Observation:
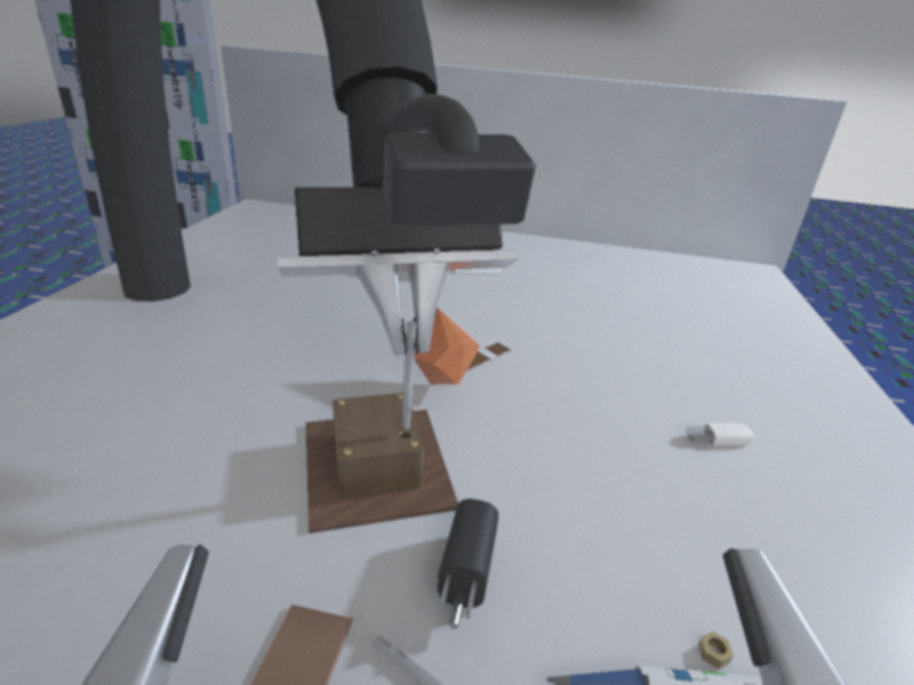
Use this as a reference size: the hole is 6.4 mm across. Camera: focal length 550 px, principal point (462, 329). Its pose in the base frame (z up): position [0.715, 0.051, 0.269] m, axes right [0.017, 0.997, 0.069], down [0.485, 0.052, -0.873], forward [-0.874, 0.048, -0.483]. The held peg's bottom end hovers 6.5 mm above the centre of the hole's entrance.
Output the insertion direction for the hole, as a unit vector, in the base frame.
[0.00, 0.00, -1.00]

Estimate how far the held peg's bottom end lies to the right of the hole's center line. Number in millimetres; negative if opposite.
0.0

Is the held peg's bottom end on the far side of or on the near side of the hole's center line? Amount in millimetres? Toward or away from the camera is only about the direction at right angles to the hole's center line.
0.1 mm to the far side

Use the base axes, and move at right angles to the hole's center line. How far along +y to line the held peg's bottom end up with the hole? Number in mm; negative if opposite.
0.1

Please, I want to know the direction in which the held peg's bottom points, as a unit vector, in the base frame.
[0.01, -0.03, -1.00]

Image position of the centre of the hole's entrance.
(405, 435)

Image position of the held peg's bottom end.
(405, 426)

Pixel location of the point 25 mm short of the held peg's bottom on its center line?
(407, 392)

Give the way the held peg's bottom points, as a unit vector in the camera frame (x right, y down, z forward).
[-0.09, 0.87, 0.47]

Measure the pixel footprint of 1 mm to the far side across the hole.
1.1

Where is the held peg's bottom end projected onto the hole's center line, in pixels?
(405, 426)

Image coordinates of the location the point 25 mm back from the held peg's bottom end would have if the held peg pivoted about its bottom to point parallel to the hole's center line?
(406, 392)

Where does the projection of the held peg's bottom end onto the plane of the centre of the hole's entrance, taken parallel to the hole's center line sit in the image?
(405, 434)
